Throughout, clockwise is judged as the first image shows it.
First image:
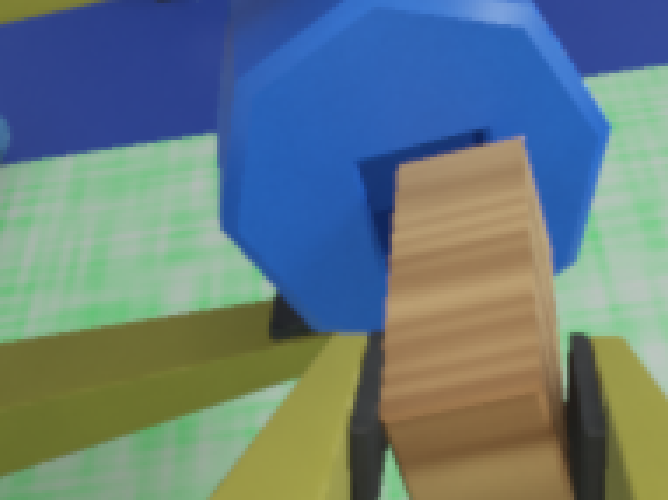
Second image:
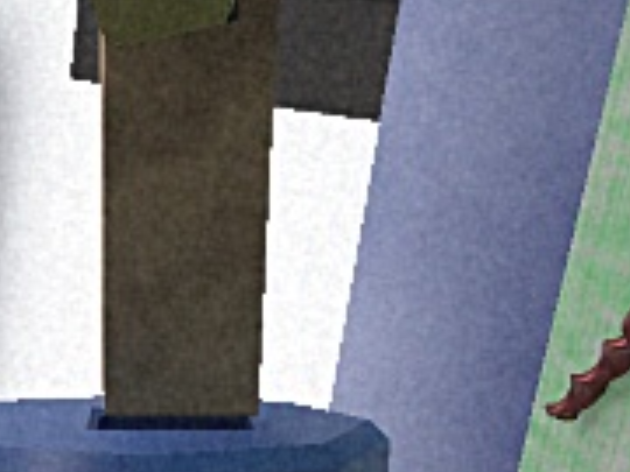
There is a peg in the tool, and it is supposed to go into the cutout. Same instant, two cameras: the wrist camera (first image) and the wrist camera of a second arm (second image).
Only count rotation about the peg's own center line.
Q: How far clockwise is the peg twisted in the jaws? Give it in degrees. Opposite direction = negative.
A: -15

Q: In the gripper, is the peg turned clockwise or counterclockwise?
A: counterclockwise
